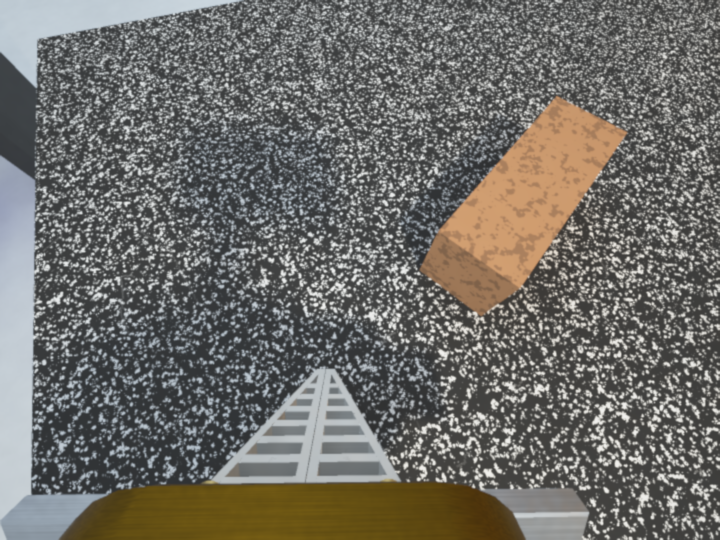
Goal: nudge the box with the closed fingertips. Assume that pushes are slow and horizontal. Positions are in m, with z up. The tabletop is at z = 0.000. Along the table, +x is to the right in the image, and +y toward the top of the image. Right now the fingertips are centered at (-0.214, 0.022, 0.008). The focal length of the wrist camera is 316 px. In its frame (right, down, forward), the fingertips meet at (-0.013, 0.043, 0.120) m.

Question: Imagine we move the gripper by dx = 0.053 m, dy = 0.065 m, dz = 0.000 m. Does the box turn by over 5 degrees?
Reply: Yes
